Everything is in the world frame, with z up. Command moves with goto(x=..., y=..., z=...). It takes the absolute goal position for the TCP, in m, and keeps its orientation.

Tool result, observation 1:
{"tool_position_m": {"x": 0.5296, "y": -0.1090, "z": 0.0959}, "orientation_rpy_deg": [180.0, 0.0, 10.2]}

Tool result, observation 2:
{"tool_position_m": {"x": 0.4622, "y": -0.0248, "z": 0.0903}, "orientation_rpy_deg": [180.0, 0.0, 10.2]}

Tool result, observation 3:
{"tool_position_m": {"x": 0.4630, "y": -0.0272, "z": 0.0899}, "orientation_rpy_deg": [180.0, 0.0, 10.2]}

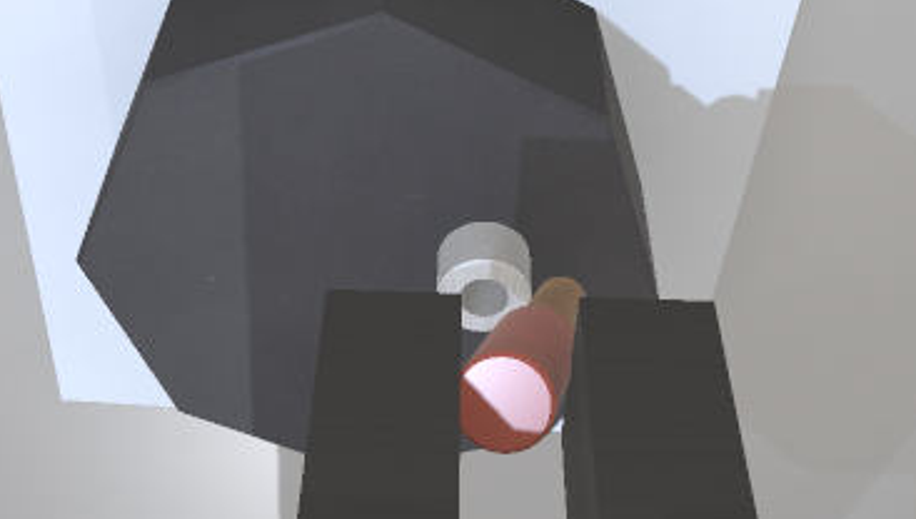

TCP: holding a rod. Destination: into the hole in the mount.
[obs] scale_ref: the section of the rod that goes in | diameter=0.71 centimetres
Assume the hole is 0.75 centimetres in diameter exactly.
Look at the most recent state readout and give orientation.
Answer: [180.0, 0.0, 10.2]
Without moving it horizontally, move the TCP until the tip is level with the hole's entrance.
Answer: goto(x=0.4630, y=-0.0272, z=0.0774)
